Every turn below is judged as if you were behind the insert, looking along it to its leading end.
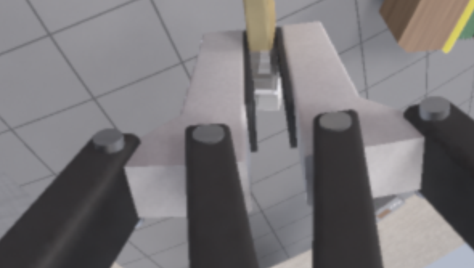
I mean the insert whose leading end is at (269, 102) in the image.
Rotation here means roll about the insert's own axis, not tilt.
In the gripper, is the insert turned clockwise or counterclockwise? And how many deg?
10 deg clockwise
